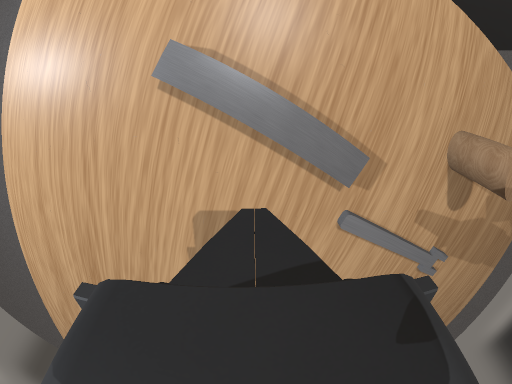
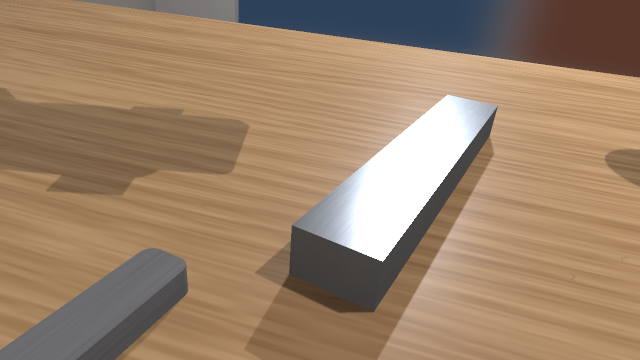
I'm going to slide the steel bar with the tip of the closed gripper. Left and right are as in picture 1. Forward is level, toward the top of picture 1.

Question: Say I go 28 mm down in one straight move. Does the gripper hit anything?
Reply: No.
